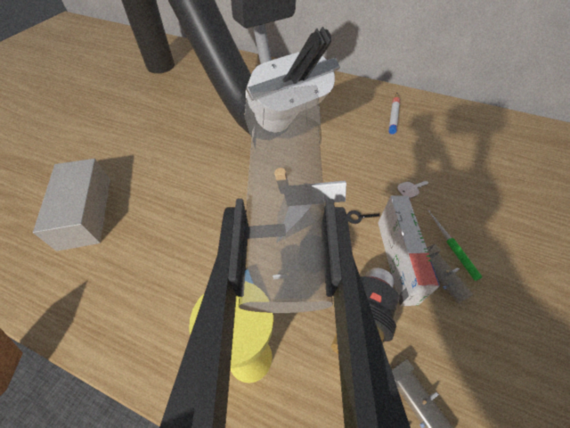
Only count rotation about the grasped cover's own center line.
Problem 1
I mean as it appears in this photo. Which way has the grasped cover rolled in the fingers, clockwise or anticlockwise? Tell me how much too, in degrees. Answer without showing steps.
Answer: anticlockwise, 8°
